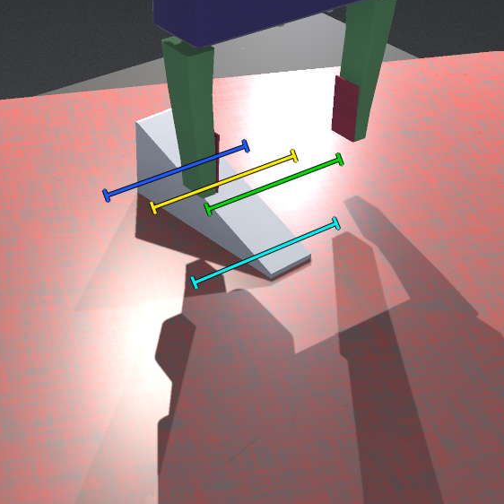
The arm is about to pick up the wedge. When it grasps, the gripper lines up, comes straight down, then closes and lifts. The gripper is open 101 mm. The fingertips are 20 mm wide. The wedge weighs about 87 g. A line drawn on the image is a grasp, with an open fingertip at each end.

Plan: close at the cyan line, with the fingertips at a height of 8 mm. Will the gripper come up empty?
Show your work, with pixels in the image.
Open fingertips: (194, 282) and (336, 223)
Way in: clear.
The fingers overlap it by 4 mm from their tips.
Width at the pads: 30 mm
Once gripped, the pads press on it head-on.
Weight: about 87 g
Center of mass: (201, 187), 60 mm horizontally from the middle of where it's gripped
The pads can hold that.
Answer: No
